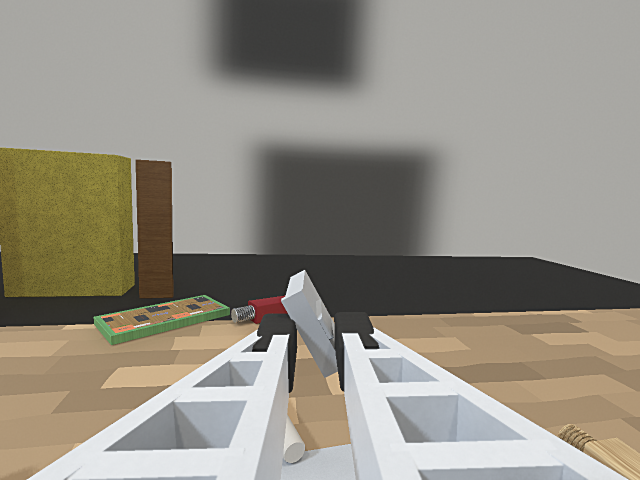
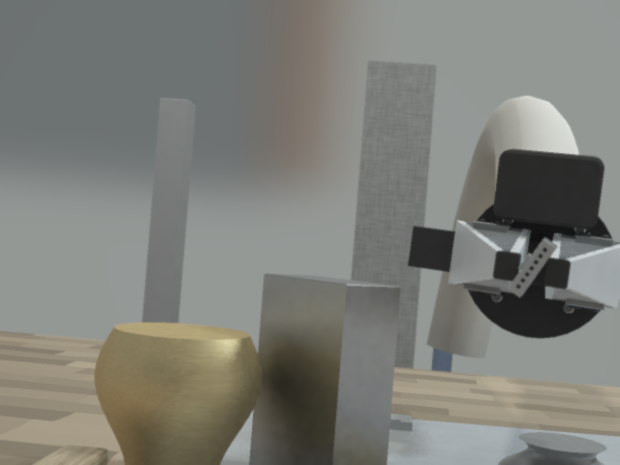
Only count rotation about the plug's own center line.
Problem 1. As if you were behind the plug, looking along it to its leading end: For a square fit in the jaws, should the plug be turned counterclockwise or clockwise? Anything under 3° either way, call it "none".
Clockwise
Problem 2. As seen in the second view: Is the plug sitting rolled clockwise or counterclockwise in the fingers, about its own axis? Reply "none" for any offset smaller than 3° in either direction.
Clockwise
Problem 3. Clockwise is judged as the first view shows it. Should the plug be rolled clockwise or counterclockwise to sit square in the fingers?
Clockwise
